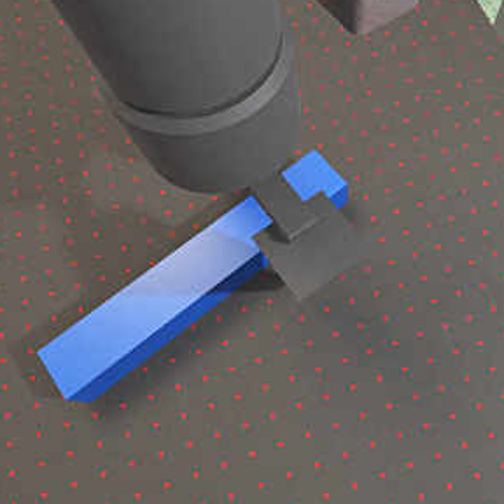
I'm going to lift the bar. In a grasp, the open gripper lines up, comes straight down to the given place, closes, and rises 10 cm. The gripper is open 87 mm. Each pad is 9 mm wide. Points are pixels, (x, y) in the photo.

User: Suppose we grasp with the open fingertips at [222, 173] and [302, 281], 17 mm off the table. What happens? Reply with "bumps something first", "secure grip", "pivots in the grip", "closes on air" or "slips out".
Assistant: secure grip
